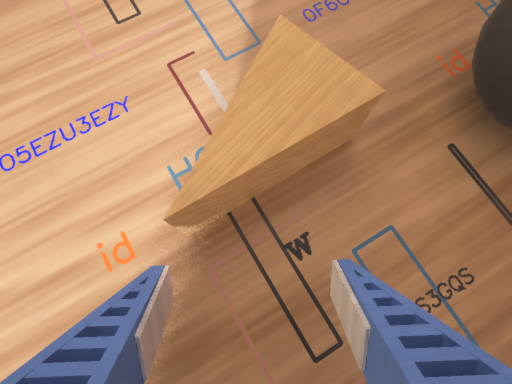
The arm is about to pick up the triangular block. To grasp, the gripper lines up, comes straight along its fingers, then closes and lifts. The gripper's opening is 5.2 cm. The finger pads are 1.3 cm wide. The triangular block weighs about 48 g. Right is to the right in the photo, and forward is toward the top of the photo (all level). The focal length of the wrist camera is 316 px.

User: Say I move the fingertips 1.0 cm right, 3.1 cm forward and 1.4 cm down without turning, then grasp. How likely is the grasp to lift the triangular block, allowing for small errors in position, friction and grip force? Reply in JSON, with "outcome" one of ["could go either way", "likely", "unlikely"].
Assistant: {"outcome": "unlikely"}
